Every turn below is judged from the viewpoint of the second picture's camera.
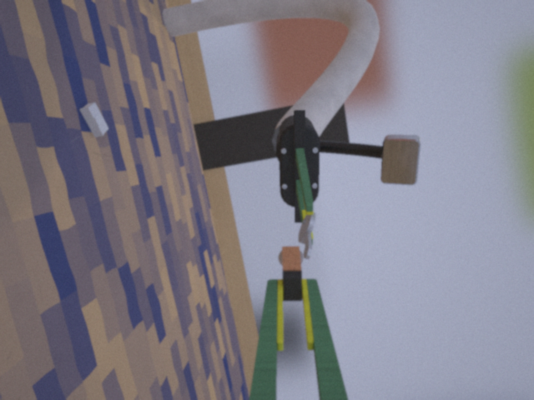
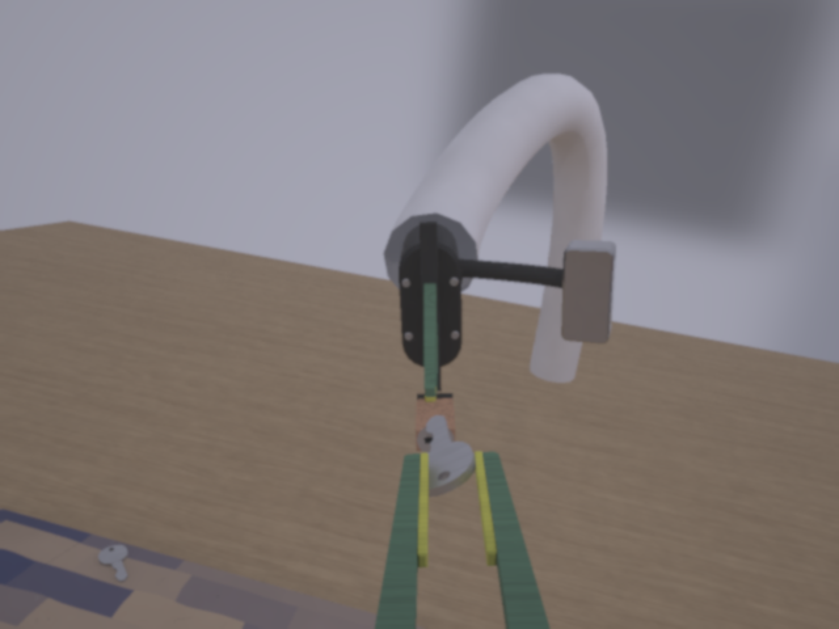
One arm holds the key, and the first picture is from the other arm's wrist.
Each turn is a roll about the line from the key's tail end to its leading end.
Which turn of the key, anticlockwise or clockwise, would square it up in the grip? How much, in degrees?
clockwise, 23.4°
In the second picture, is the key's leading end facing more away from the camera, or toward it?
away
